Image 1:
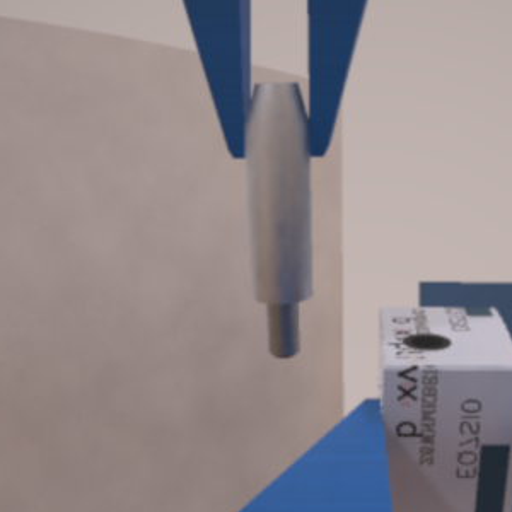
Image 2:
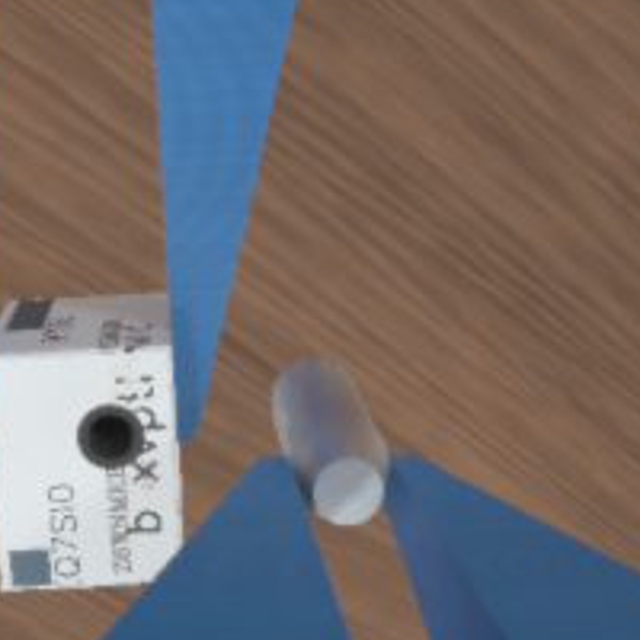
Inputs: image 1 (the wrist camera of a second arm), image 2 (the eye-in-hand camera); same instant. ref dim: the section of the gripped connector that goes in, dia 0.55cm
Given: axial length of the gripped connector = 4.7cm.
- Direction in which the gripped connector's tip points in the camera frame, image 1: [0.00, 0.89, 0.46]
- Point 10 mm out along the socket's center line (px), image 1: (429, 289)
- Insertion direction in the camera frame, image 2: [0.00, -0.31, 0.95]
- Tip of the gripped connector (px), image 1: (284, 354)
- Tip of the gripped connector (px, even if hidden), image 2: (306, 378)
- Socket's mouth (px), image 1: (427, 342)
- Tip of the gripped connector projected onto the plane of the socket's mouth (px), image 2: (306, 378)
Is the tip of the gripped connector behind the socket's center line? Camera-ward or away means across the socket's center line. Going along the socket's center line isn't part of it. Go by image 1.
No
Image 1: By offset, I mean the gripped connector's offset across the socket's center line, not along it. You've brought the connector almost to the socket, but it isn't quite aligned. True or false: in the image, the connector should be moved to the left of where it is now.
False
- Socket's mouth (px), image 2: (110, 437)
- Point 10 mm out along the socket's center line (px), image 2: (107, 460)
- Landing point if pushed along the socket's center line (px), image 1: (284, 355)
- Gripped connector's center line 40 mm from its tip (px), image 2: (341, 471)
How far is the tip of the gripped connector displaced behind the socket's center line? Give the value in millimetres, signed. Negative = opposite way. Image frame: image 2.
-5
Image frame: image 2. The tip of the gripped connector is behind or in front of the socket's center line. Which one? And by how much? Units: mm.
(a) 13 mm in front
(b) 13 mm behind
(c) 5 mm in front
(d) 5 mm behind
c
